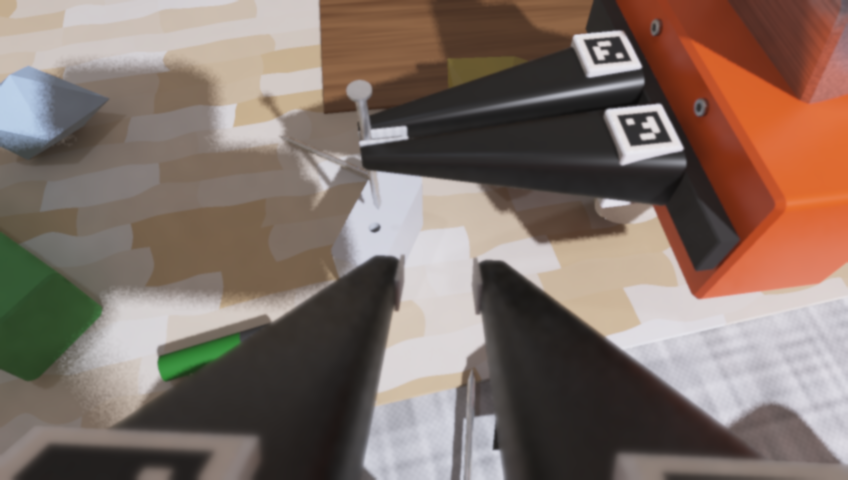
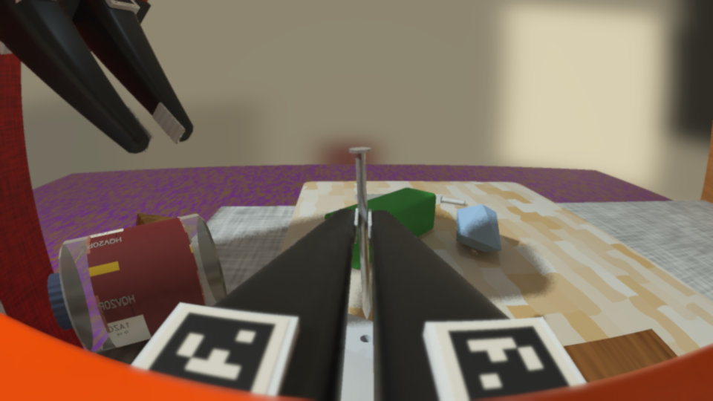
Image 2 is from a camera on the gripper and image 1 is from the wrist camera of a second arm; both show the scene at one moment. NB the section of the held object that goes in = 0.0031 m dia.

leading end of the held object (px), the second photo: [367, 318]
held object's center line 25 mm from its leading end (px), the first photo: [372, 170]
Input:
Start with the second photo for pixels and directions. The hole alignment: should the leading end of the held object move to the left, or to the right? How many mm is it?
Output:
0.2 mm left
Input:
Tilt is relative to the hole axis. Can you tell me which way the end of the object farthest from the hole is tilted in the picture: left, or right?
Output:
Left
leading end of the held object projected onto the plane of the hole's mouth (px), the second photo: [366, 342]
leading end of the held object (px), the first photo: [378, 209]
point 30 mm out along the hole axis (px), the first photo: [367, 180]
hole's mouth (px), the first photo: [374, 227]
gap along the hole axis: 11.8 mm
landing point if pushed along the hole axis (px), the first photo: [380, 226]
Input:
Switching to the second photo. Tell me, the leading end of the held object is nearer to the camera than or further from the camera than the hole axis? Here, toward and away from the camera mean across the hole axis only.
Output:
nearer
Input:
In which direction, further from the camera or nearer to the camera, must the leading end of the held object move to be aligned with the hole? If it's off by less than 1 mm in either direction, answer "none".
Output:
further
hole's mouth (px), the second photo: [365, 338]
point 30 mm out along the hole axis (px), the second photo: [368, 273]
